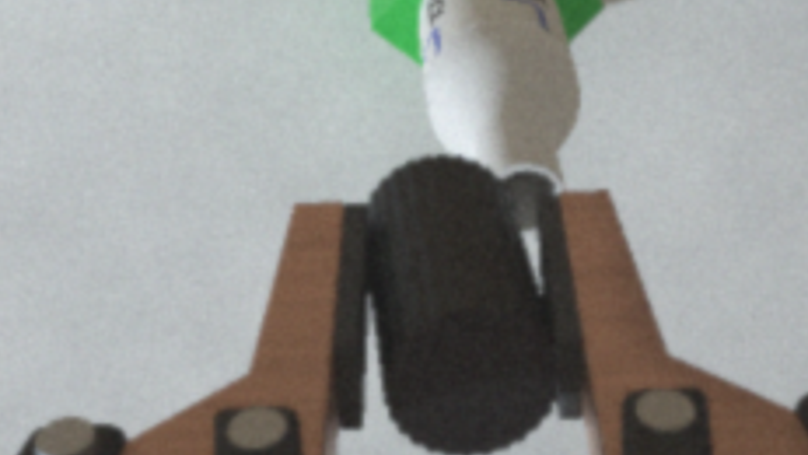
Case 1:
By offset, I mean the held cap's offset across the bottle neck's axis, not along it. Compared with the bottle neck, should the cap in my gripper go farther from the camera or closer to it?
It should go farther from the camera.

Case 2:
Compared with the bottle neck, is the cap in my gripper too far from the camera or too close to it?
It's too close to the camera.

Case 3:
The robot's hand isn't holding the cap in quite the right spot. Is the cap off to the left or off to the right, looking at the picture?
It's off to the left.

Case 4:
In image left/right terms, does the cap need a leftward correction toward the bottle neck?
No

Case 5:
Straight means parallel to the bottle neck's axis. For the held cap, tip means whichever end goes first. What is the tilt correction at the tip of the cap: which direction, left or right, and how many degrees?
Right, 4°

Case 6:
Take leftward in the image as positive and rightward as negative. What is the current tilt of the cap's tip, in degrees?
4°

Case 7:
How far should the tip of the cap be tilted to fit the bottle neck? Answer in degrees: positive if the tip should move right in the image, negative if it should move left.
+4°
